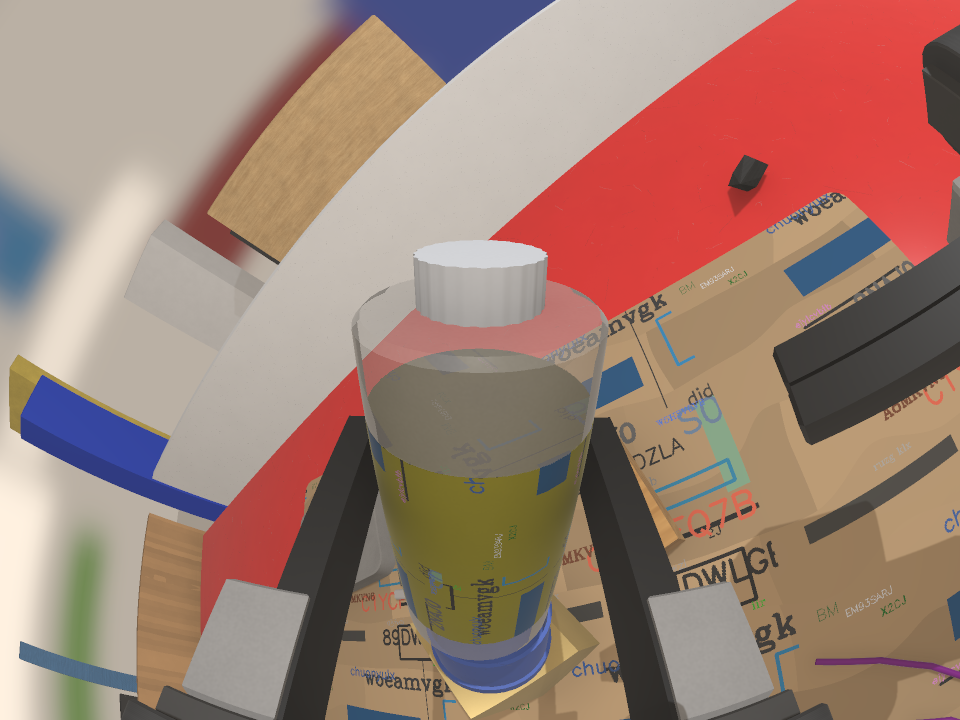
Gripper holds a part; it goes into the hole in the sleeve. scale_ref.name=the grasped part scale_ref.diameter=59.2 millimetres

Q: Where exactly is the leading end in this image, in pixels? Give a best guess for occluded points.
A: (478, 600)
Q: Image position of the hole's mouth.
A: (486, 609)
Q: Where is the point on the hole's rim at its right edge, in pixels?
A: (546, 598)
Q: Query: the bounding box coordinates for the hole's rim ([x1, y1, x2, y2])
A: [426, 560, 548, 663]
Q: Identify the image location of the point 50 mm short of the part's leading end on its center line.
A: (478, 530)
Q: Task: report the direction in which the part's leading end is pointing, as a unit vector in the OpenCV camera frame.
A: [-0.01, 0.89, 0.46]
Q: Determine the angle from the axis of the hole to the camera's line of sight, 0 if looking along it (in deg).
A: 26 degrees
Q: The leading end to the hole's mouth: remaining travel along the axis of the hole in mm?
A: 28.8 mm
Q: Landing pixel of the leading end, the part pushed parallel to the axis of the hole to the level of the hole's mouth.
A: (482, 625)
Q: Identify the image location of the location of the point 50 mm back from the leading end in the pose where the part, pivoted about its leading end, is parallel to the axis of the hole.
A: (467, 535)
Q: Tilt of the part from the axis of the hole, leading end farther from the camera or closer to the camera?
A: closer
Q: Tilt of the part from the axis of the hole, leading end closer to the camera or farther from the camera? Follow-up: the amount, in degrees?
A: closer, 2 degrees
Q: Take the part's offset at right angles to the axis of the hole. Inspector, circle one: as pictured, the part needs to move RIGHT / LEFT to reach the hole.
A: Right
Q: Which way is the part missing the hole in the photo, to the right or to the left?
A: It's missing it to the left.
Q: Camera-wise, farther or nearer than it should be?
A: Nearer
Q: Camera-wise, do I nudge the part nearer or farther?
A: farther
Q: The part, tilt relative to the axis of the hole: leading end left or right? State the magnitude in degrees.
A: left, 5 degrees
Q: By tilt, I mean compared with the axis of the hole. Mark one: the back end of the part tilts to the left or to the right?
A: right
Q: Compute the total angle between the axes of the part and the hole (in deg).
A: 5 degrees
